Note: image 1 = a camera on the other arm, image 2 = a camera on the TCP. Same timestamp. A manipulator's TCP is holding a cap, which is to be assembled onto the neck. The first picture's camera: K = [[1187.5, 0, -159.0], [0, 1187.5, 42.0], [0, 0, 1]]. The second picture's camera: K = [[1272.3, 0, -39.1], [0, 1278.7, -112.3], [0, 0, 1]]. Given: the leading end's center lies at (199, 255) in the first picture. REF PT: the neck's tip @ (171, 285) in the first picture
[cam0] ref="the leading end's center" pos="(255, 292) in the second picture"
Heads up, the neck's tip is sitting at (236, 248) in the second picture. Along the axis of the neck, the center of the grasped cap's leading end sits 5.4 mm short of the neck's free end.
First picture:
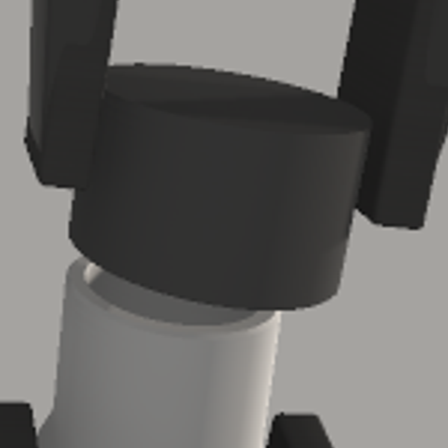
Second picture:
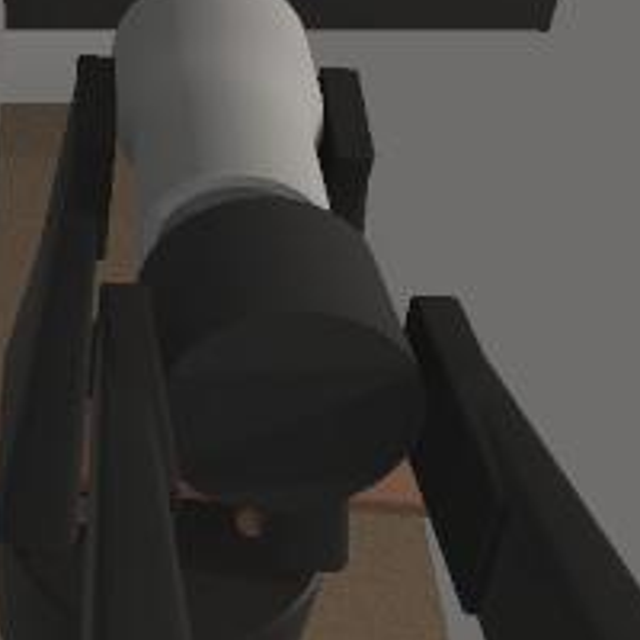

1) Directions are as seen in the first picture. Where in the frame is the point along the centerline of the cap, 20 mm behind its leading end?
(226, 101)
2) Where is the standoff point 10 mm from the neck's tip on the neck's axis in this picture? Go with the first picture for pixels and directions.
(180, 212)
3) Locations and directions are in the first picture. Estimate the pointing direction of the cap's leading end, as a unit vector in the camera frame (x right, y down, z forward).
[-0.11, 0.97, 0.20]
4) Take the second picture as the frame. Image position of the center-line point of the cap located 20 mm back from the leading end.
(287, 411)
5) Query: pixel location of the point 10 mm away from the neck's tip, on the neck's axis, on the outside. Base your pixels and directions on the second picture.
(245, 303)
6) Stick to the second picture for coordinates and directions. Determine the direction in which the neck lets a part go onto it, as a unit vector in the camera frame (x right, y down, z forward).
[0.09, -0.47, 0.88]
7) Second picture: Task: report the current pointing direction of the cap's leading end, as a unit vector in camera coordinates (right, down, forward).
[0.02, -0.42, 0.91]
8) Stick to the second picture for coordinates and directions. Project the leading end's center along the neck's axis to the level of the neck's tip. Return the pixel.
(251, 263)
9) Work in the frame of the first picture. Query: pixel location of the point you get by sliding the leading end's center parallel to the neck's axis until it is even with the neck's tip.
(194, 295)
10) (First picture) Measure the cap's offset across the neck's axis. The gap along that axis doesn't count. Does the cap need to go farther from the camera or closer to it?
Farther from the camera, by 1.9 mm.
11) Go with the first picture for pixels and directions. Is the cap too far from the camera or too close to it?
Too close to the camera, by 1.9 mm.
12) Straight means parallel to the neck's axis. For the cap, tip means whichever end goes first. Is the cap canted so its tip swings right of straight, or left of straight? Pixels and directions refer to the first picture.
Left
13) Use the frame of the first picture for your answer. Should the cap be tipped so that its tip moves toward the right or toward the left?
Its tip should move toward the right.
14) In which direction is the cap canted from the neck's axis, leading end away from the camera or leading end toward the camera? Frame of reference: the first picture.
Toward
